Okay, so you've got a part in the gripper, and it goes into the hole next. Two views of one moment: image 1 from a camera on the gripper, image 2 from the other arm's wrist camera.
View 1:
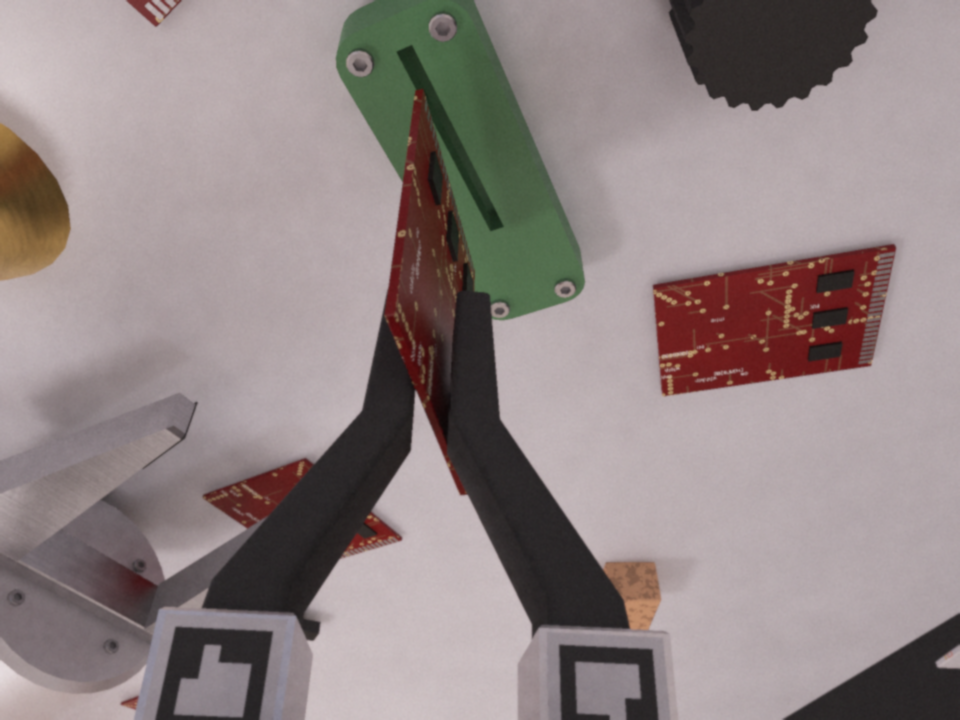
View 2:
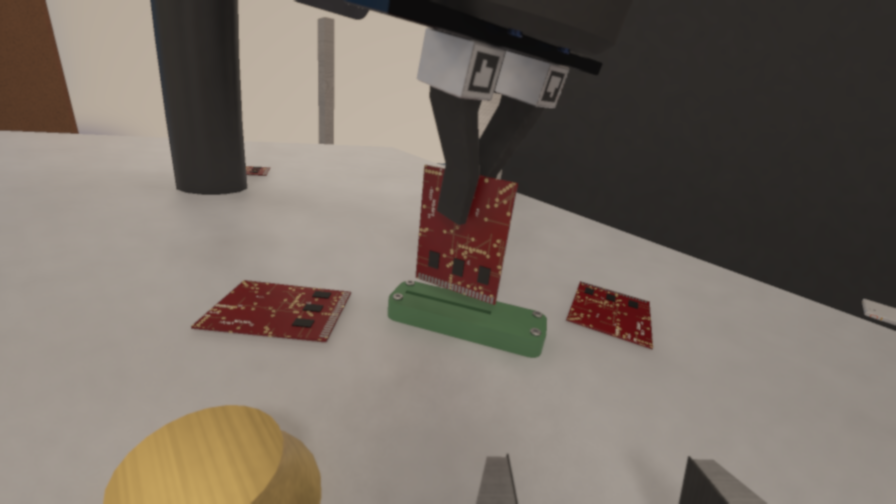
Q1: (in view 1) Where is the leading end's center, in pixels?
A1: (448, 188)
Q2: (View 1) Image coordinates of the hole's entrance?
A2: (455, 147)
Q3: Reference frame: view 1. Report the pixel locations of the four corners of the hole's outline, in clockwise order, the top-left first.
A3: (395, 51), (411, 44), (504, 226), (490, 231)
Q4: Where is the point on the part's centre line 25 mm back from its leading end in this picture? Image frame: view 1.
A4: (442, 266)
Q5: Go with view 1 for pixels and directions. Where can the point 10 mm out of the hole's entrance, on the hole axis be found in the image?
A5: (454, 174)
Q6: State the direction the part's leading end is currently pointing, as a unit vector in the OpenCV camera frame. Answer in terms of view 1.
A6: [0.02, -0.74, 0.67]
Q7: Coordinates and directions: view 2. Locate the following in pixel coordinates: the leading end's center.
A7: (453, 290)
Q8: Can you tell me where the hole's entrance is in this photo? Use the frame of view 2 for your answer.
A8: (447, 302)
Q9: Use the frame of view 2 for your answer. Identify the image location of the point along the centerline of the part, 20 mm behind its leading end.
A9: (458, 255)
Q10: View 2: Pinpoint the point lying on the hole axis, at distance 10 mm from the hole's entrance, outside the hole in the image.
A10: (449, 285)
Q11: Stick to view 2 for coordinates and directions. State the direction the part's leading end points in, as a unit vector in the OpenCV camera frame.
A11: [-0.10, 0.91, 0.40]
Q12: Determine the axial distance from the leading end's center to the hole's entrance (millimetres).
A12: 9.4 mm
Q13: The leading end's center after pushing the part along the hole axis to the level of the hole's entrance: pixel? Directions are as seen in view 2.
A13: (451, 306)
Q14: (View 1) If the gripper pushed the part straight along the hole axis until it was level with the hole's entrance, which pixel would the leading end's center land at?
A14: (448, 163)
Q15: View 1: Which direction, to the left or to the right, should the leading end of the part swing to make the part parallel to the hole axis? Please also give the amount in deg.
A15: Left, 2 degrees
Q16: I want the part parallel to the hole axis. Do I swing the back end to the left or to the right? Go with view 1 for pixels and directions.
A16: Right
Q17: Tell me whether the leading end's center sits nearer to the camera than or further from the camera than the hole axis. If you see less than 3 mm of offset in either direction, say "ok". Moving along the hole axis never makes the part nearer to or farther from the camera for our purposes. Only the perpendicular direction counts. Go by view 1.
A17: Further
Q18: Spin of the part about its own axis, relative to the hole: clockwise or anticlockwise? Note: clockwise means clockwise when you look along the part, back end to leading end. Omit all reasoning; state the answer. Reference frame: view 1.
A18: Clockwise
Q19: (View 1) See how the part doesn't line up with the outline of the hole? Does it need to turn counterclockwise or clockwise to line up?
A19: counterclockwise
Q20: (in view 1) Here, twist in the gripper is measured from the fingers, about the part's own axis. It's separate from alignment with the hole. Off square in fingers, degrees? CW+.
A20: -17°
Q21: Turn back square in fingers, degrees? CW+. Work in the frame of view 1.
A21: +17°
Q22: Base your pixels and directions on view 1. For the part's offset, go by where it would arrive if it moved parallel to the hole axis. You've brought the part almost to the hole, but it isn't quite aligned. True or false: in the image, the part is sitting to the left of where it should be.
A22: True
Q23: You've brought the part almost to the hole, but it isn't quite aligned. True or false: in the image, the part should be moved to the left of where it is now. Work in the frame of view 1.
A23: False
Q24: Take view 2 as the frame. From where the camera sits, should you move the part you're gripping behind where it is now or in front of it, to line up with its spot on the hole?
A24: Behind
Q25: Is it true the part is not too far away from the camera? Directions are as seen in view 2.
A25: Yes
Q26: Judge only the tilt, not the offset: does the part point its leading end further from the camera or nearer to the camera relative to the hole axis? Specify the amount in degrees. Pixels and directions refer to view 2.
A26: Further, 1 degree
